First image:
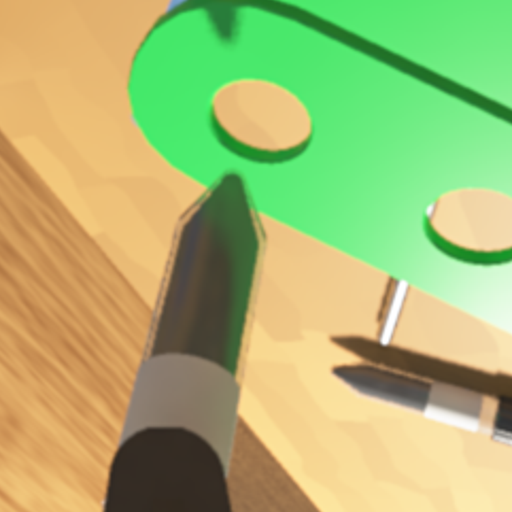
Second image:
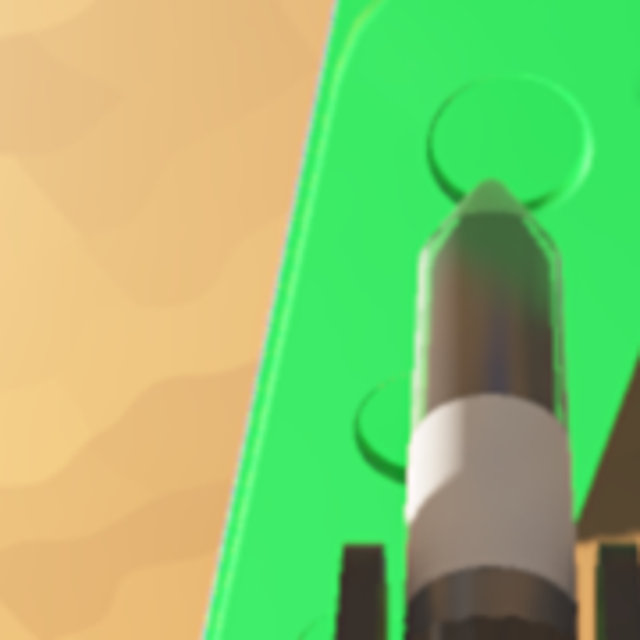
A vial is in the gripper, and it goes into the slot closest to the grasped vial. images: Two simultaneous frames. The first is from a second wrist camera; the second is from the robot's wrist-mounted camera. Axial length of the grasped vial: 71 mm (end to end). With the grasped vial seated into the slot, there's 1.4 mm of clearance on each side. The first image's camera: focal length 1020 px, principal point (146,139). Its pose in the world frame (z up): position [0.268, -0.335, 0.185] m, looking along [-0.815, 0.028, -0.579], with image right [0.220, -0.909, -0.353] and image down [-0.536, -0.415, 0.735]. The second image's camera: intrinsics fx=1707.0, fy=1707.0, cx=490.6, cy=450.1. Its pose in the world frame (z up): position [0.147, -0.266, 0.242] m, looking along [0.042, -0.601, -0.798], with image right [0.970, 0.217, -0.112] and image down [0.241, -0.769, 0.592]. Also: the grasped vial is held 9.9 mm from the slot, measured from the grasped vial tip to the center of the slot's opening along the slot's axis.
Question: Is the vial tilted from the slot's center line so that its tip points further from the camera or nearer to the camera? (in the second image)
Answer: Nearer

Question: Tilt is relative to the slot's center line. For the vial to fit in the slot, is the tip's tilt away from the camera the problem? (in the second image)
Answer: No

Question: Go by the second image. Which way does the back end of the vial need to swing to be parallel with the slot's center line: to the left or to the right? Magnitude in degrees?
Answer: Right, 2 deg

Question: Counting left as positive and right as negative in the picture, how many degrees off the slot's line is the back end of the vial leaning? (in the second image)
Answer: 2°

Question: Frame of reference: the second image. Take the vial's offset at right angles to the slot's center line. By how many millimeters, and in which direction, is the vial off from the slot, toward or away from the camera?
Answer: 1.0 mm toward the camera

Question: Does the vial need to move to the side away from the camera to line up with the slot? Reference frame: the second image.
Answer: Yes
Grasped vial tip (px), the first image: (233,175)
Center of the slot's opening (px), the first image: (258,123)
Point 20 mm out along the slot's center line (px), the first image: (223,217)
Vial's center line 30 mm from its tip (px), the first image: (196,348)
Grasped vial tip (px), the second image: (491,192)
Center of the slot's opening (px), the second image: (509,149)
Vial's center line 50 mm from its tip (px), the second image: (491,594)
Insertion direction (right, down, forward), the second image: [-0.02, -0.62, 0.78]
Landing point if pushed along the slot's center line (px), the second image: (488,141)
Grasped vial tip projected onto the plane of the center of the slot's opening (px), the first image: (250,131)
